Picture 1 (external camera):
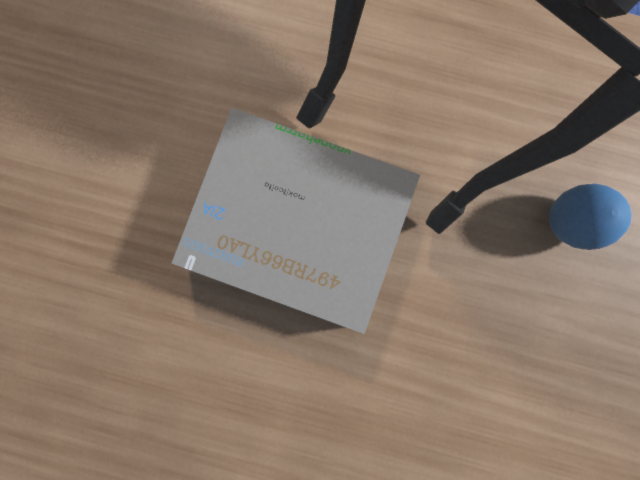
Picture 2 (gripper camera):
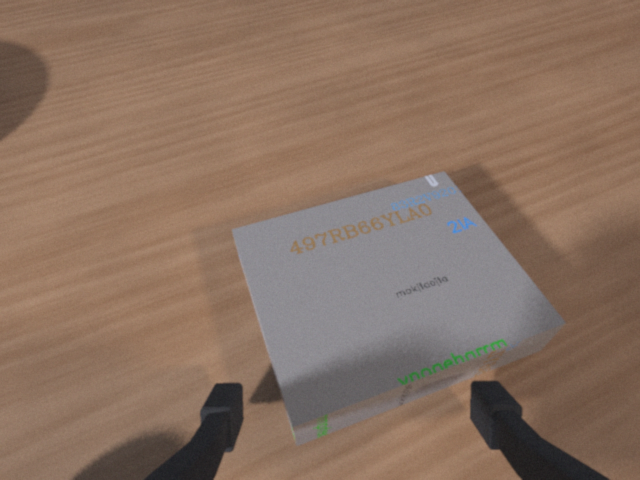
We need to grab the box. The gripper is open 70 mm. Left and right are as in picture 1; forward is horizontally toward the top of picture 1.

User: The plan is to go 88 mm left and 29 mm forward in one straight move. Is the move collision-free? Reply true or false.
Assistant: false
